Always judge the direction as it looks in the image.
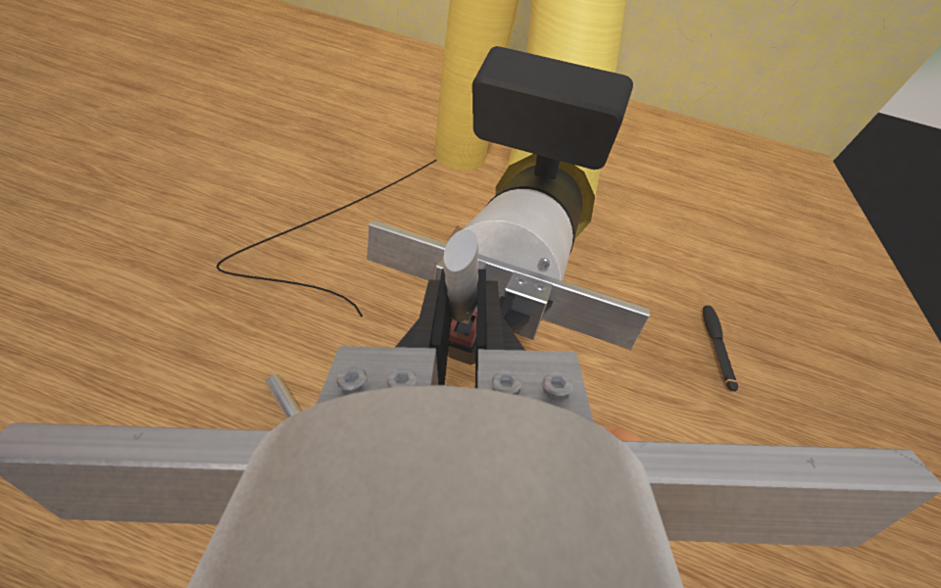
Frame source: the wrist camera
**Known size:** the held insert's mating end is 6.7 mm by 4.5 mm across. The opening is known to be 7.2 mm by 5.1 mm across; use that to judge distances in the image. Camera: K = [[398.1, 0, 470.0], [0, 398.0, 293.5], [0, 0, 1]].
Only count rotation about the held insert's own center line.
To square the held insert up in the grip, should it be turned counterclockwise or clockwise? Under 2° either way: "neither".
counterclockwise

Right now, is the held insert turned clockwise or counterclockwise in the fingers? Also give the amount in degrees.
18° clockwise
